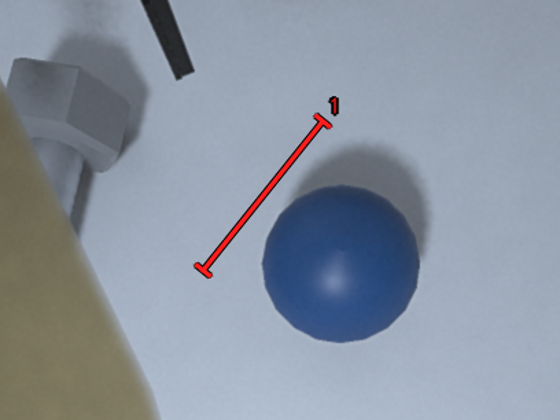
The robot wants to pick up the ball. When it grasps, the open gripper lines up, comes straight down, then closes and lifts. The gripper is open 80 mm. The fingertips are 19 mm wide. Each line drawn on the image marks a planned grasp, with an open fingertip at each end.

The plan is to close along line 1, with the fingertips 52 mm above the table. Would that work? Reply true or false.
false
